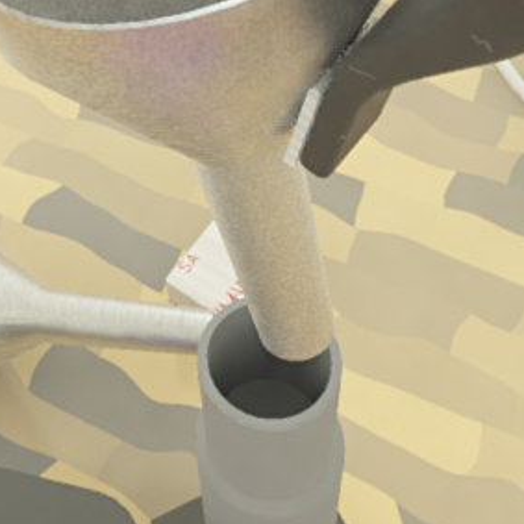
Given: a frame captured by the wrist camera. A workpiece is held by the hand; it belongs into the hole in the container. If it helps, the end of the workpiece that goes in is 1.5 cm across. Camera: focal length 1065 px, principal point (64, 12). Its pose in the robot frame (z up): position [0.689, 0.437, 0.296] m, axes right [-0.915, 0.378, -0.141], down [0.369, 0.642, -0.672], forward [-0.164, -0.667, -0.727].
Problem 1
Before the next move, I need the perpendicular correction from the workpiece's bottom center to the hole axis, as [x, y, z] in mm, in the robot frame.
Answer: [3.8, -2.2, 0.0]
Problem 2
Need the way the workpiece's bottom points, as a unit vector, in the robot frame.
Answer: [-0.09, 0.20, -0.97]
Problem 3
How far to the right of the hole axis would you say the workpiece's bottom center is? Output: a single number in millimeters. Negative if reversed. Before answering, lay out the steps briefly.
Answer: Bottom at (296, 326), hole at (268, 358)
Gap along the axis ≈ 12.3 mm
Pushed straight in, it lands at (295, 360)
Its miss has a component of 26.8 px to the right
Scale that way ≈ 6.12 px/mm
Offset = 26.8 / 6.12 = 4.4 mm
Answer: +4.4
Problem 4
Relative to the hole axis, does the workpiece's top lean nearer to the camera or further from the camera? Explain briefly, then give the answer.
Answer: Bottom at (296, 326)
50 mm back along its center line: (231, 105)
If it were straight, that would be at (303, 143)
The difference has a component of 40.4 px further from the camera
At about 6.33 px/mm, that's 40.4 / 6.33 = 6.4 mm
Its top leans asin(6.4 / 50) = 7° that way, so its bottom points nearer to the camera
Answer: Further
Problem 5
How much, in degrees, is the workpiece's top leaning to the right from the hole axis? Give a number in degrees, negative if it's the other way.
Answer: -11
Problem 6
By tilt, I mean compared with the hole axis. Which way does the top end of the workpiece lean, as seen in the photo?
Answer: Left
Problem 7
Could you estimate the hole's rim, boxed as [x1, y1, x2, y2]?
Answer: [207, 302, 331, 419]
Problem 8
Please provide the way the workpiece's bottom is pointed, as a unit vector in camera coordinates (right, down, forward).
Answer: [0.30, 0.75, 0.59]
